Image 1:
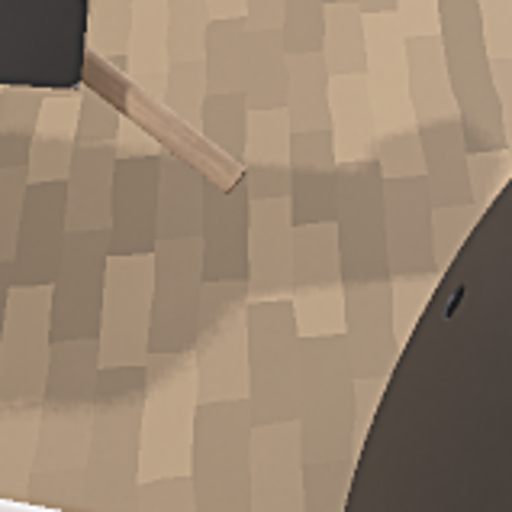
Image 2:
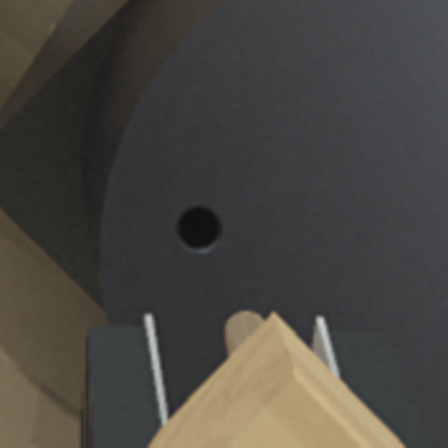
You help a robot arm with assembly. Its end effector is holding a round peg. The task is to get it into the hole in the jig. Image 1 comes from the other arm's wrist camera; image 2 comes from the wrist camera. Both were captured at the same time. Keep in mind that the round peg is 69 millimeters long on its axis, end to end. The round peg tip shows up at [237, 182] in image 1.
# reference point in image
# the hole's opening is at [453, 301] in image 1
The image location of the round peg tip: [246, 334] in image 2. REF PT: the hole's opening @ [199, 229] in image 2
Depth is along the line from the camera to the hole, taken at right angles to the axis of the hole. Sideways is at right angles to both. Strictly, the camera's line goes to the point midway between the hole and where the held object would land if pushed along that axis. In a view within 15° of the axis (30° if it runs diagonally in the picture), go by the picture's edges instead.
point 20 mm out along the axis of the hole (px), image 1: [344, 240]
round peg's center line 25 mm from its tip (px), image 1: [103, 78]
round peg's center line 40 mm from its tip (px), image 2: [270, 422]
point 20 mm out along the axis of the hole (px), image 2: [219, 277]
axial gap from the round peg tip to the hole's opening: 39 mm
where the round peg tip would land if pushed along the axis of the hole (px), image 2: [203, 231]
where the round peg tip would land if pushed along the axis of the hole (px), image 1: [453, 303]
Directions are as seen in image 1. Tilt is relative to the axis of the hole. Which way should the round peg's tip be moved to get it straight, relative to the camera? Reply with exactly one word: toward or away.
away
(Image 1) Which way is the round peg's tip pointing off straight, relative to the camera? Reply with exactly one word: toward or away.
toward
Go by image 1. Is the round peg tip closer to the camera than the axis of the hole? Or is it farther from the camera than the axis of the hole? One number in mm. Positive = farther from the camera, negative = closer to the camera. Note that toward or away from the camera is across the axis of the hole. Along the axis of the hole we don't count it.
-1
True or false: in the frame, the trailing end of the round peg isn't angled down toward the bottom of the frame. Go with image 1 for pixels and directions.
True
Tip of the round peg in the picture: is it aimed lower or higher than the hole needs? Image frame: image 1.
lower
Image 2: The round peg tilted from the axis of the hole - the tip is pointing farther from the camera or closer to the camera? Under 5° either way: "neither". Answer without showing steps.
farther
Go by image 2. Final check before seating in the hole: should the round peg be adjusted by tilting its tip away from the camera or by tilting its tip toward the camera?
It should be adjusted by tilting its tip 10.2° toward the camera.
